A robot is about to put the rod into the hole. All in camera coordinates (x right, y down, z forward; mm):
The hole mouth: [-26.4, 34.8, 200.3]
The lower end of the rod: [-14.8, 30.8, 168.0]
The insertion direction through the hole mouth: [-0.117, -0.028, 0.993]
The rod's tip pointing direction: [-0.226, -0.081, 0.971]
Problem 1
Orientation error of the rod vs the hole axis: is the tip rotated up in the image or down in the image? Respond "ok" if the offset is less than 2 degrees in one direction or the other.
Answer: up
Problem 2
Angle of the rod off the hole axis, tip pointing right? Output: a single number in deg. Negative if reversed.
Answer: -6
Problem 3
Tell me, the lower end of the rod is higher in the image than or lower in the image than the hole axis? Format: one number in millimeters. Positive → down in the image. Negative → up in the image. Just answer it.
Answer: -5
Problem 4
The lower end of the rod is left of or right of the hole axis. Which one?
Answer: right
